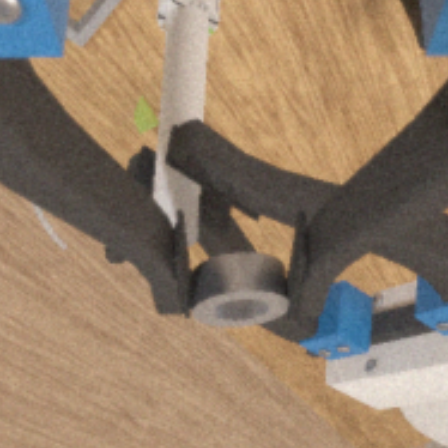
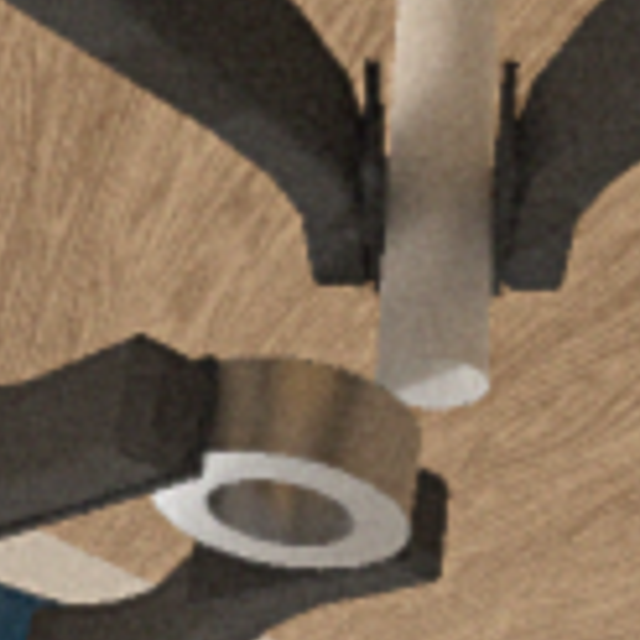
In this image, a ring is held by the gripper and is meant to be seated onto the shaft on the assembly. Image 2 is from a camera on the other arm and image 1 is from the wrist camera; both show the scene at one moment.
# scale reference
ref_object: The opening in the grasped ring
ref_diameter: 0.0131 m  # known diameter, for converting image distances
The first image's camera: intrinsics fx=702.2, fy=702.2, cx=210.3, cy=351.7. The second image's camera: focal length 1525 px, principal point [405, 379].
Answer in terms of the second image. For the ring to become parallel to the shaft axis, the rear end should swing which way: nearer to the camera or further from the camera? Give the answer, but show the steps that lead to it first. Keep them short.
Leading end at [298, 419]
10 mm back along its center line: [279, 521]
If it were straight, that would be at [290, 525]
The difference has a component of 3.0 px nearer to the camera
At about 4.08 px/mm, that's 3.0 / 4.08 = 0.7 mm
Its rear end leans asin(0.7 / 10) = 4° that way, so its leading end points further from the camera
Final answer: further
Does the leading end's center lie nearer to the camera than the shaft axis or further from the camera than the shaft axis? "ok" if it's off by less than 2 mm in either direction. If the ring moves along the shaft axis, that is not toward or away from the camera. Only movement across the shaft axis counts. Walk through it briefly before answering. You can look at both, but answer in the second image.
The second image: leading end at [298, 419], shaft at [431, 384]
The first image: leading end at [237, 272], shaft at [173, 238]
Let g be the gap along the axis, d the offset away from the second image's camera, and s the offset to the right in the second image
s ≈ -12.1 mm
In the second image it looks 3.7 mm out along the axis: 0.9 g + 0.43 d + 0.02 s = 3.7
In the first image it looks 15.2 mm across the axis (right is positive): -0.77 d - 0.64 s = 15.2
Solving: g = 9.0 mm, d = -9.7 mm
Final answer: nearer
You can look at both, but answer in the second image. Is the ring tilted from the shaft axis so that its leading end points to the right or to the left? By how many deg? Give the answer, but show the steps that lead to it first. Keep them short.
Leading end at [298, 419]
10 mm back along its center line: [279, 521]
If it were straight, that would be at [290, 525]
The difference has a component of 10.8 px to the left
At about 11.68 px/mm, that's 10.8 / 11.68 = 0.9 mm
Its rear end leans asin(0.9 / 10) = 5° that way, so its leading end points to the right
Final answer: right, 5°
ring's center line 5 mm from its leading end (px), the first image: [239, 292]
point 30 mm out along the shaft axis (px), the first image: [165, 359]
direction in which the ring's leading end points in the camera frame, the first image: [-0.07, -0.95, 0.30]
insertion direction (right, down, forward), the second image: [0.05, -0.90, 0.44]
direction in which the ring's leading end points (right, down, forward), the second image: [0.13, -0.85, 0.50]
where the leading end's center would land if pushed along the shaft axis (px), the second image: [306, 330]
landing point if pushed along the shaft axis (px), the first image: [238, 237]
